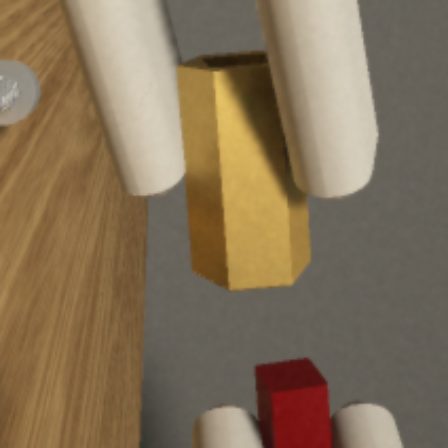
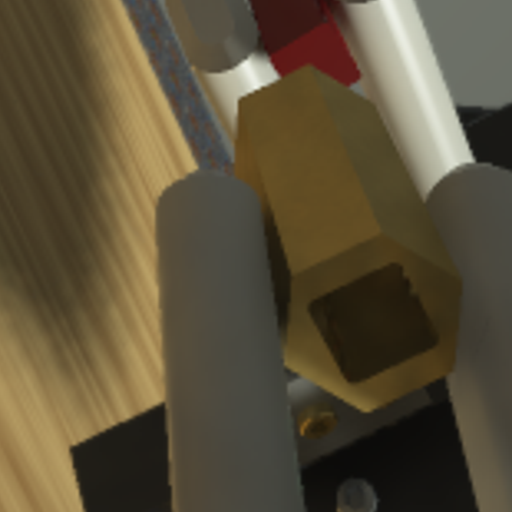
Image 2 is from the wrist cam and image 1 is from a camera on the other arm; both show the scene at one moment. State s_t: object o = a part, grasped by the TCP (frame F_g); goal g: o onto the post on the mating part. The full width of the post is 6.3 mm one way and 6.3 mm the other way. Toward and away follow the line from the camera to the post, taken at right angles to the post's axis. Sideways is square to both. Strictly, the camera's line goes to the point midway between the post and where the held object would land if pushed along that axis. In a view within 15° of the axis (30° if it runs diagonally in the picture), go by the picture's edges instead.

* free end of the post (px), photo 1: (290, 374)
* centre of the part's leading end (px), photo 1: (251, 268)
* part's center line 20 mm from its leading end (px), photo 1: (239, 86)
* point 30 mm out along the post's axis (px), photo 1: (269, 100)
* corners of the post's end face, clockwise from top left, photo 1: (253, 365), (308, 357), (329, 384), (269, 393)
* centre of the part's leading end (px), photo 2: (302, 136)
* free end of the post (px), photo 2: (315, 67)
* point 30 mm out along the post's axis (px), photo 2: (399, 266)
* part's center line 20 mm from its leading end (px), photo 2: (363, 295)
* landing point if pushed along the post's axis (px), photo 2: (279, 71)
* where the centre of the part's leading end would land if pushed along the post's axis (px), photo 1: (259, 372)

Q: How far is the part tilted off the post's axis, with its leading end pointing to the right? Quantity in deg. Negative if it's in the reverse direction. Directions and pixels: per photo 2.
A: 0

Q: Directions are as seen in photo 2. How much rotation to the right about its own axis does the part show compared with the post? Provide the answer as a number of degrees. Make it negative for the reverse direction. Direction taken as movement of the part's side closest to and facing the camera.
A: 6

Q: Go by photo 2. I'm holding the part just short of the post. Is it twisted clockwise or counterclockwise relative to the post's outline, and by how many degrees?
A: Clockwise, 6 degrees.

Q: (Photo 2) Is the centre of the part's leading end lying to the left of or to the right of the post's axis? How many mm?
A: left, 3 mm
